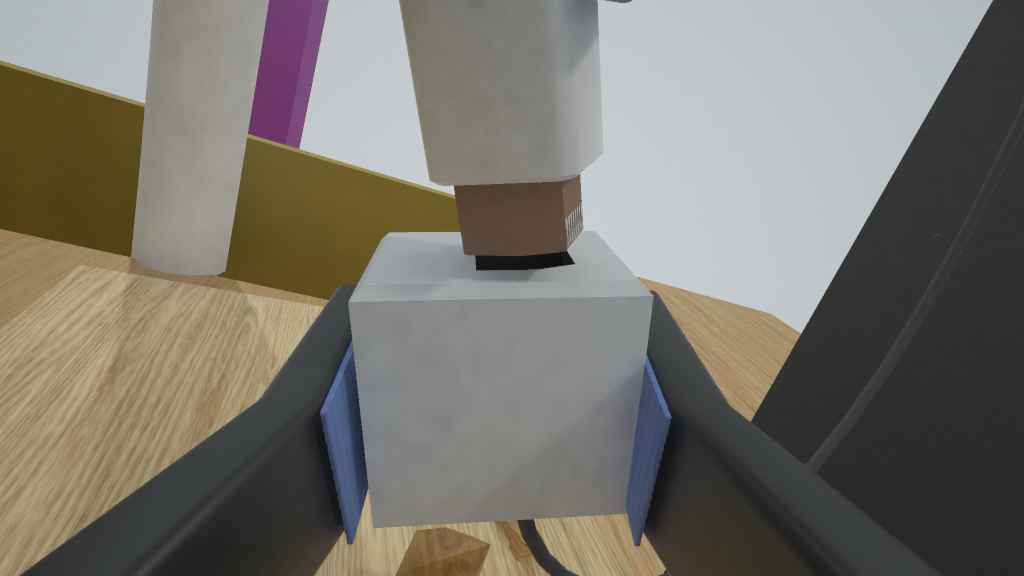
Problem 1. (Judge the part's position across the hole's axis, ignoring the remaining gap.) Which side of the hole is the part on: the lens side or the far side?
the lens side
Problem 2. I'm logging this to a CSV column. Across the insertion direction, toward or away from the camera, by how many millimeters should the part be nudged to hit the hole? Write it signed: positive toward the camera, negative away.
-5.2
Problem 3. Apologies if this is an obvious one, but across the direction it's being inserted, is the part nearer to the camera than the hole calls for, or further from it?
nearer
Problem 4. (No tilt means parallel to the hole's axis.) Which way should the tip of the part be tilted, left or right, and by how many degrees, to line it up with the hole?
Left, 7.1 degrees
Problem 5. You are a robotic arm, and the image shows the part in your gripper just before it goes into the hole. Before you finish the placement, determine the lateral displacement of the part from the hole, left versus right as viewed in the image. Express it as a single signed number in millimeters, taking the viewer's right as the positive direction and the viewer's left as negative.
+0.8 mm
